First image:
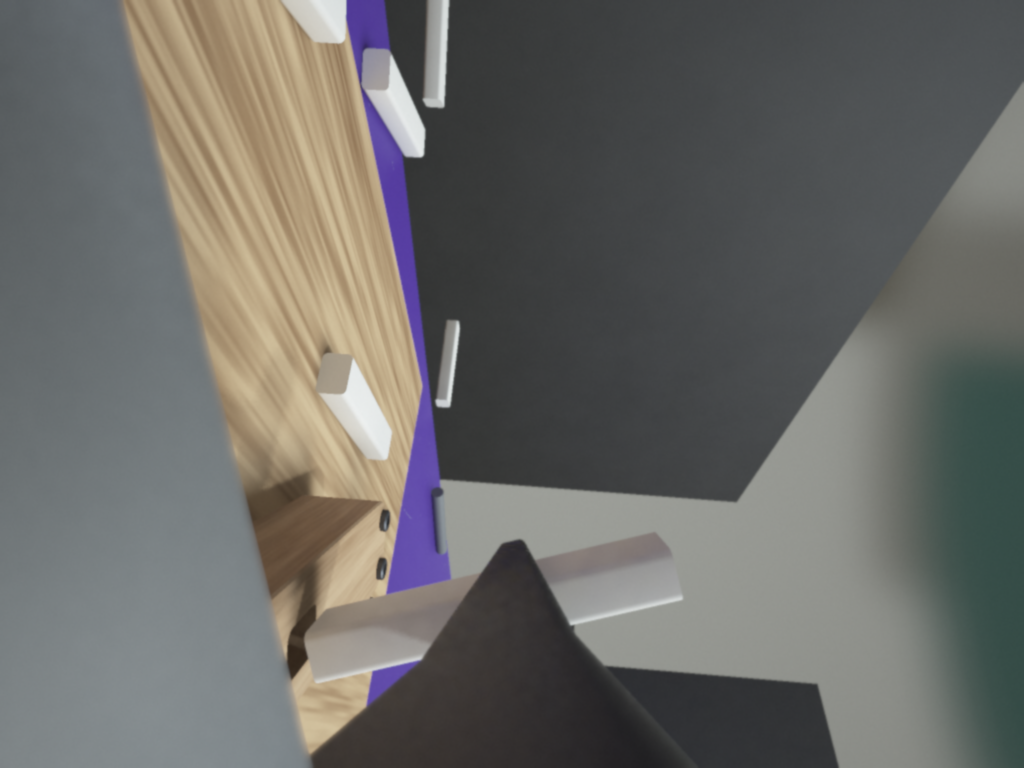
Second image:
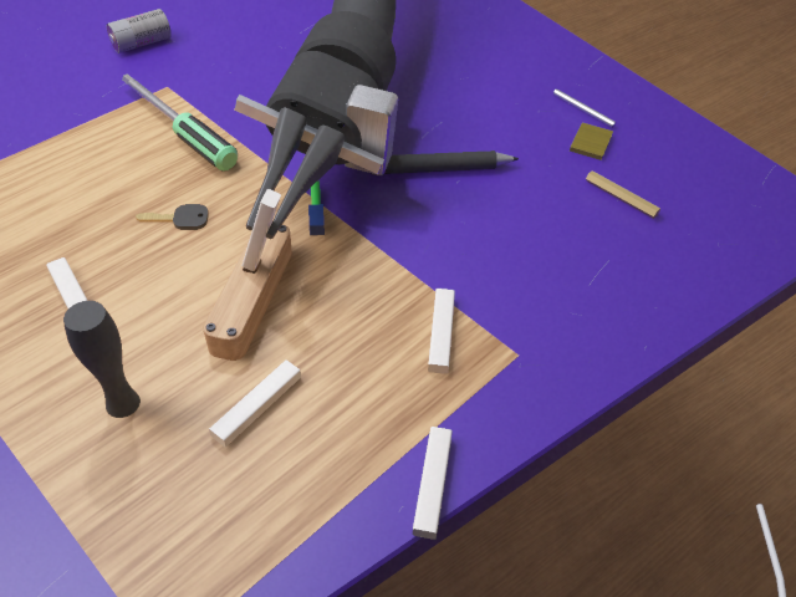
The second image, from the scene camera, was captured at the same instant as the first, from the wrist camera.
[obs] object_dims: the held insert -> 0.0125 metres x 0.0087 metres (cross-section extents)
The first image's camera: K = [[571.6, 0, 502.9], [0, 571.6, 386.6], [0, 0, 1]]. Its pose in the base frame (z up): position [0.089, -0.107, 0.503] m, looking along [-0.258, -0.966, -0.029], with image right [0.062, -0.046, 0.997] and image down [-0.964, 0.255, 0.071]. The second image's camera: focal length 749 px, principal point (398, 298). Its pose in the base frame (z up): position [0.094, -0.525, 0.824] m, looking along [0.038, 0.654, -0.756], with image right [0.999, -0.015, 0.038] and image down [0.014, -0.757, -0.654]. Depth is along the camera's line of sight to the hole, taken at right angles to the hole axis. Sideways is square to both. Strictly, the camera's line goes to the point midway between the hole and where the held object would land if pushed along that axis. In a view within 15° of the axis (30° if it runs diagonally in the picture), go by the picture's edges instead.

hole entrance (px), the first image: (301, 642)
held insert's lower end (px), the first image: (322, 643)
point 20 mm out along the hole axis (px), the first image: (415, 652)
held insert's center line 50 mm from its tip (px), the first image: (600, 579)
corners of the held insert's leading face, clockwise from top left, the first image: (328, 605), (339, 651), (315, 687), (302, 635)
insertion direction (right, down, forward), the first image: [-1.00, -0.07, 0.03]
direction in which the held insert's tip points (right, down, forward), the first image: [-0.97, 0.24, 0.03]
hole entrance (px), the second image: (252, 265)
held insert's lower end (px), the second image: (251, 262)
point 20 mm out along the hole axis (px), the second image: (248, 243)
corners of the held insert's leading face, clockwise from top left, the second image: (248, 252), (260, 258), (253, 271), (241, 266)
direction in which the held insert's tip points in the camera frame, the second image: [-0.34, 0.56, 0.76]
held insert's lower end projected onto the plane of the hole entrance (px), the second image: (251, 265)
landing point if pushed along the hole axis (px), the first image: (303, 642)

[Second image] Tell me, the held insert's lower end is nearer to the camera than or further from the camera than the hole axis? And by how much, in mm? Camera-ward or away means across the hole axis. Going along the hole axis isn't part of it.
nearer, 0.5 mm

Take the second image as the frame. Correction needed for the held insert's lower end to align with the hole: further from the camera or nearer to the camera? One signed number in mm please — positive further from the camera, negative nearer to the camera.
0.5

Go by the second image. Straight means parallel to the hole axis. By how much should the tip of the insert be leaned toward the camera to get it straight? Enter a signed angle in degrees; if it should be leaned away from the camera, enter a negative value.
8°

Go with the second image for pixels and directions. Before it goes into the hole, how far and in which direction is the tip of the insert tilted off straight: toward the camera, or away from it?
8° away from the camera

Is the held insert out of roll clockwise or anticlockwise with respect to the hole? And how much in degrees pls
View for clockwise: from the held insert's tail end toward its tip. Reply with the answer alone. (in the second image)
0°

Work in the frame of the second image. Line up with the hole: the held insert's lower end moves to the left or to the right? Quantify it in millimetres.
right, 0.5 mm

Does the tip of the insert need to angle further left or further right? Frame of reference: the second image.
Further right

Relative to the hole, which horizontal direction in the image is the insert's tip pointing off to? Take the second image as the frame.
Left

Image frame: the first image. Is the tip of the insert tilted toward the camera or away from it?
away

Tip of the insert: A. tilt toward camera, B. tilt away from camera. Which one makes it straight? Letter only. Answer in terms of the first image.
A
